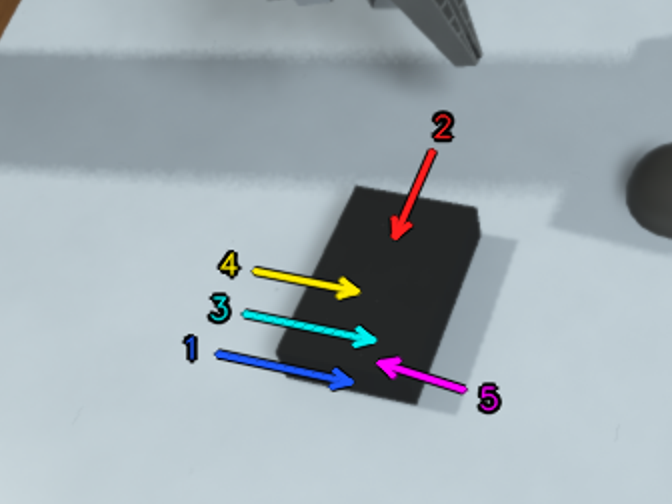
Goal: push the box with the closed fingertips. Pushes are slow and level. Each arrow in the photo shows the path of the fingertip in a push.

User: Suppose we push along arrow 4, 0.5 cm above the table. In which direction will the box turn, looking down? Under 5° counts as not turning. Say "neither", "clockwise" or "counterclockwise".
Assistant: neither
